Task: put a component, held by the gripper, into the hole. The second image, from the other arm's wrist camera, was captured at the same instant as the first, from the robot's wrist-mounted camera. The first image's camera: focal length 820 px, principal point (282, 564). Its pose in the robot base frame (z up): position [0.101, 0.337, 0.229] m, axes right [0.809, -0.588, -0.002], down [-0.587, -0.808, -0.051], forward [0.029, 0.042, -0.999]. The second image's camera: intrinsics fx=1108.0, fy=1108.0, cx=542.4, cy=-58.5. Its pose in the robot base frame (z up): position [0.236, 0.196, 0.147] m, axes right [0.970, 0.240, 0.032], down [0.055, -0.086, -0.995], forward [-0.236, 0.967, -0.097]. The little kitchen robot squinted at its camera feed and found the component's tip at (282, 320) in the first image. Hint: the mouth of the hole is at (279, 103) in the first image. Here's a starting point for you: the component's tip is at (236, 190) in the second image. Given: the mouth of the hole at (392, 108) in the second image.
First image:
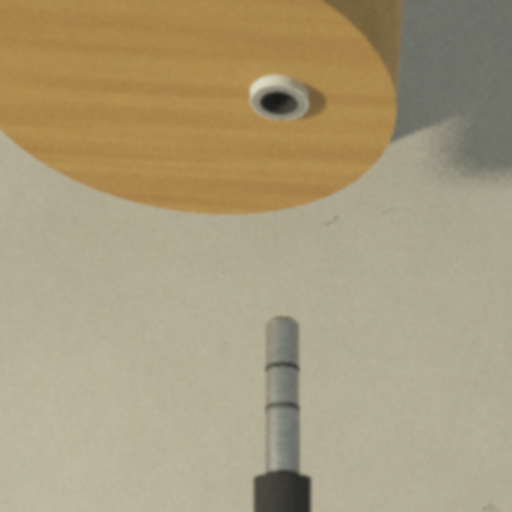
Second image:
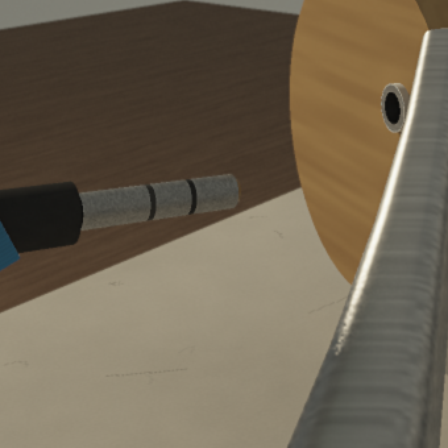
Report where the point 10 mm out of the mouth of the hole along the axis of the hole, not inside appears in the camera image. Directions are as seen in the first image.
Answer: (275, 158)

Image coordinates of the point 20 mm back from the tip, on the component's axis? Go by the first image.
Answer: (282, 425)

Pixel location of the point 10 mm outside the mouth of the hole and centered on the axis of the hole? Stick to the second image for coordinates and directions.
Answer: (349, 114)

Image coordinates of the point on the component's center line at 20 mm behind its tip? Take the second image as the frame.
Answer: (129, 204)

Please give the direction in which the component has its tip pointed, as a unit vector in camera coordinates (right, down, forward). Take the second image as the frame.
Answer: [0.76, 0.02, 0.65]

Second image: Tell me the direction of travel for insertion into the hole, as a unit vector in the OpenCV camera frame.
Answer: [0.81, -0.03, 0.59]

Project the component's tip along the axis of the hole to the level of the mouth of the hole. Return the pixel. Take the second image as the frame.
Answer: (398, 162)

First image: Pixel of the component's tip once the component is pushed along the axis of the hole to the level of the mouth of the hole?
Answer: (294, 139)

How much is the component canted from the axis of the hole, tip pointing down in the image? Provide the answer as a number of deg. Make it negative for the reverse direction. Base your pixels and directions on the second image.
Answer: 2

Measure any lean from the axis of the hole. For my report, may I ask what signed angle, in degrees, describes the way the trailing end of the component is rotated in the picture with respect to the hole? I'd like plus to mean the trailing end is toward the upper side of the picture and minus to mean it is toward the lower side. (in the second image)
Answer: +2°

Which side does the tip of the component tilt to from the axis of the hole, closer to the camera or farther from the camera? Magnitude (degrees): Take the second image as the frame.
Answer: 5 degrees farther

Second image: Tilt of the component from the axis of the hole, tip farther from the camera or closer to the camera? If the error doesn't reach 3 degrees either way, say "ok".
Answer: Farther

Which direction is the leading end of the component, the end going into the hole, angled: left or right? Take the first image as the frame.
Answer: left

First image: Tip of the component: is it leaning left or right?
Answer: Left.
